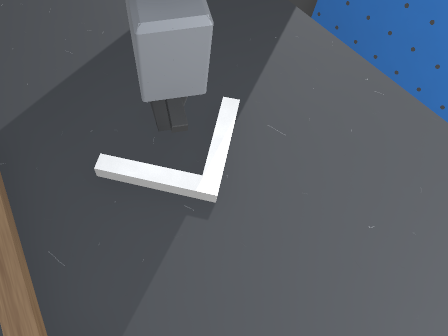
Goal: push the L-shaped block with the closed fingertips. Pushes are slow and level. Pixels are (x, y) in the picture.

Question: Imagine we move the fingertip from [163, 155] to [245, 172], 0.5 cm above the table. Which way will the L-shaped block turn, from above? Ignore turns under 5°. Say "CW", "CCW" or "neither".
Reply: neither
